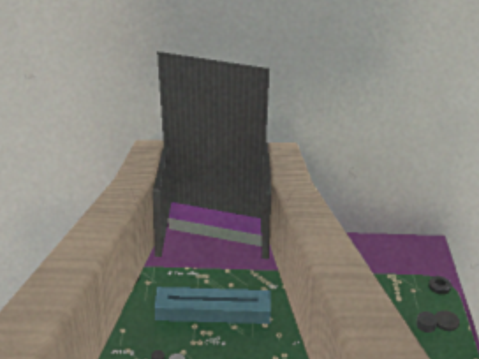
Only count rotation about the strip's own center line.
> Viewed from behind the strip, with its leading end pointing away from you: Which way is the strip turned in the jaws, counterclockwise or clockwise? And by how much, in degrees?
clockwise, 13°
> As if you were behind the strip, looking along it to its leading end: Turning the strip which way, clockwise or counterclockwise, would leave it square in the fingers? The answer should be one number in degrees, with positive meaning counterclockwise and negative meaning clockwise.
13
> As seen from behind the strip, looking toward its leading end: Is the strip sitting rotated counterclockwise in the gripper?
no
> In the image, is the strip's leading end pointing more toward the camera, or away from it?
away
